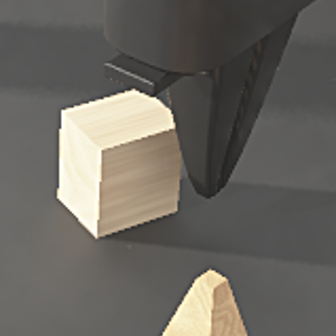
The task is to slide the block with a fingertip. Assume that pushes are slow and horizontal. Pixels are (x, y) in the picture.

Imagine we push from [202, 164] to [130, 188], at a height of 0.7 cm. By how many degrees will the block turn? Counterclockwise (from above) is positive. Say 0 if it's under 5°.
0
